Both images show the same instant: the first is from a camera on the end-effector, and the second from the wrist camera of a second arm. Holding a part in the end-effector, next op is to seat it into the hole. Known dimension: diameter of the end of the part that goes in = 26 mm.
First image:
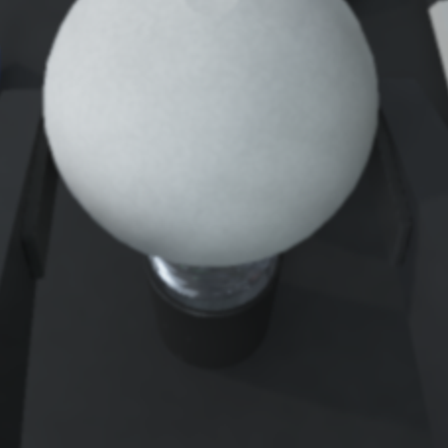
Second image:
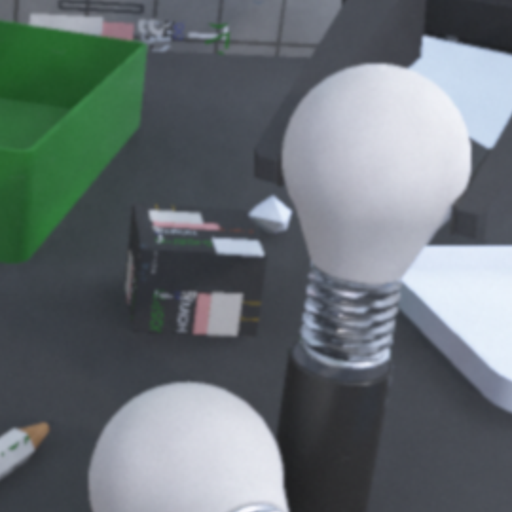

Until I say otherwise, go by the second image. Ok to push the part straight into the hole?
Yes. It's lined up and straight, so slide it straight in.
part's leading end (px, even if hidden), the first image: (210, 245)
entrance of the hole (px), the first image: (213, 250)
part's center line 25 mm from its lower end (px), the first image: (210, 193)
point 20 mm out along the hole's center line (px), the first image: (213, 211)
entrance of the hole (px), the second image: (341, 358)
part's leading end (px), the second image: (343, 349)
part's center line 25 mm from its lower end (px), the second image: (357, 267)
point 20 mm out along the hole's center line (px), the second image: (351, 292)
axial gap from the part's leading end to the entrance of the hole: 2.8 mm
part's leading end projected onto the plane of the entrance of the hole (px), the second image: (342, 358)
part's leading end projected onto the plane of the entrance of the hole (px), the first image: (210, 250)
